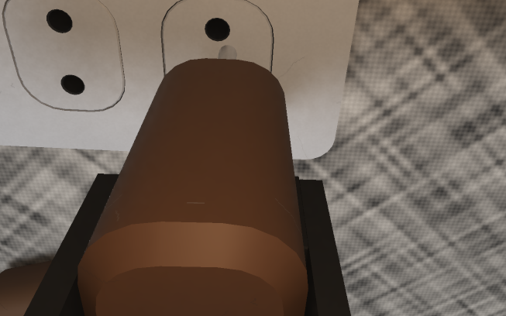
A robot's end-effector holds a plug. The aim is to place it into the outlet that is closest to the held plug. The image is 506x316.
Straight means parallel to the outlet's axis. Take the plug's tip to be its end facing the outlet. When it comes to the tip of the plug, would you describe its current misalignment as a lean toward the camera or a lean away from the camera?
Away

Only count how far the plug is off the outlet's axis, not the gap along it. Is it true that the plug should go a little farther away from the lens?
No

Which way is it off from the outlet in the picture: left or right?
Right
